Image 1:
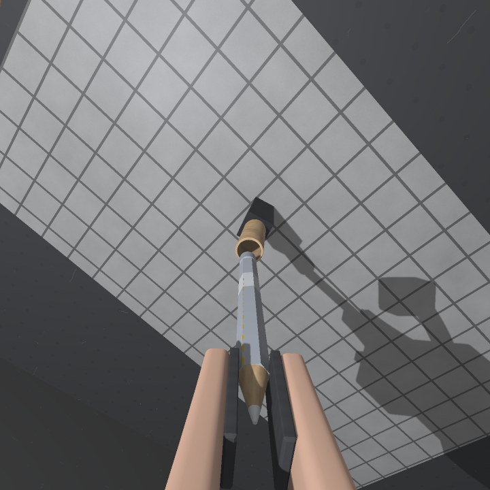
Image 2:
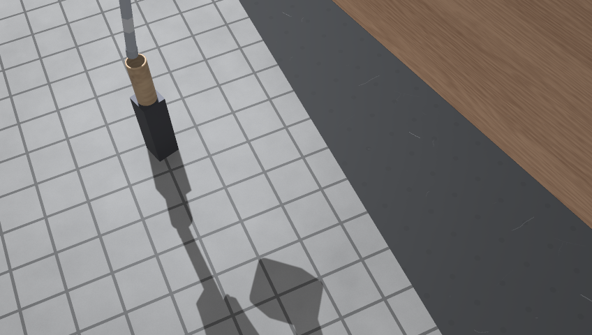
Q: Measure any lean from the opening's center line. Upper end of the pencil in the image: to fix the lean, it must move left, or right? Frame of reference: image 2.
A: left
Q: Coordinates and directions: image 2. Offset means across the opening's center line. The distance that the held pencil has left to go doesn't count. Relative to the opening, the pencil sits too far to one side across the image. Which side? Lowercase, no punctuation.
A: left
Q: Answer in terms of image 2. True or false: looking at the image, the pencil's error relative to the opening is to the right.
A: False
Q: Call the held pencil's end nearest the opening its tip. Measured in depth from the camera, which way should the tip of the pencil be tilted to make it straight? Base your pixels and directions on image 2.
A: Toward the camera
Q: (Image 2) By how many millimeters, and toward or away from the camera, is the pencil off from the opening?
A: 1.1 mm toward the camera.
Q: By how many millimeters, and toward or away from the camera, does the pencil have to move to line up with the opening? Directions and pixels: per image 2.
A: 1.1 mm away from the camera.
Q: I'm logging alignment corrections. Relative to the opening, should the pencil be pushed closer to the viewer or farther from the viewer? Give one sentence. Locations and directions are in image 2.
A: It should be pushed farther from the viewer.
